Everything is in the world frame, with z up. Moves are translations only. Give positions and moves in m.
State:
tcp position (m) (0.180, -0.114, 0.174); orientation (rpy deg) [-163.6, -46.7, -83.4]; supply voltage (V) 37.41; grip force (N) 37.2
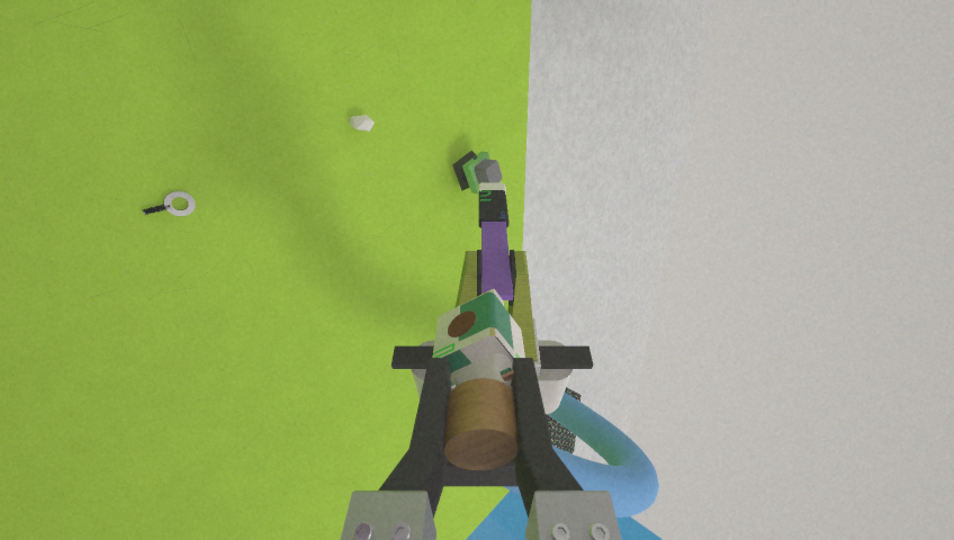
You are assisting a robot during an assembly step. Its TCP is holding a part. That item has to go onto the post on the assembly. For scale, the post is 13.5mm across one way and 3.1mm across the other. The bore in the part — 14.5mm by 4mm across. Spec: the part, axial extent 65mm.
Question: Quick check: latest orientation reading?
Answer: [-163.6, -46.7, -83.4]
